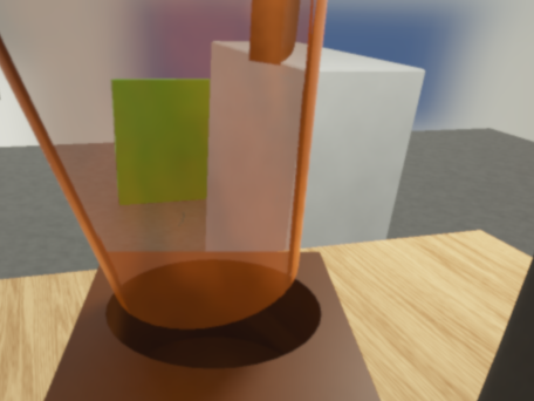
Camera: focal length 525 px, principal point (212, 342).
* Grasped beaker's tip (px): (205, 267)
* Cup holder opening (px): (213, 304)
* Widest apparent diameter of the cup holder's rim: 216 px
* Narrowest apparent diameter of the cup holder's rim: 109 px
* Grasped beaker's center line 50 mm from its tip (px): (162, 33)
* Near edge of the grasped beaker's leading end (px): (206, 327)
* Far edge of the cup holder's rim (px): (212, 259)
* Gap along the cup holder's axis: 10.5 mm
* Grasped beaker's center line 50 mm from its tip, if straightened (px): (203, 24)
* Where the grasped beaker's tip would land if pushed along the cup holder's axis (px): (205, 305)
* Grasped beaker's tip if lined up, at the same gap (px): (213, 266)
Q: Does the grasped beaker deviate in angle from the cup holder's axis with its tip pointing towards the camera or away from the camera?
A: Away
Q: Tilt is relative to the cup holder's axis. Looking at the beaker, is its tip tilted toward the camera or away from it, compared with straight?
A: away
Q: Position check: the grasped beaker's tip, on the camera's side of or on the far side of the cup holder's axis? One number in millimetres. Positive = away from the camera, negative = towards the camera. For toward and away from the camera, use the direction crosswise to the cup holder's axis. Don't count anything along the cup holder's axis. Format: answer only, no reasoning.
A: -0.4
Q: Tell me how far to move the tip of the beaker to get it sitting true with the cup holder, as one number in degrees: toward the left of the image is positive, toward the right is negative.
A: 8°
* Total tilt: 12°
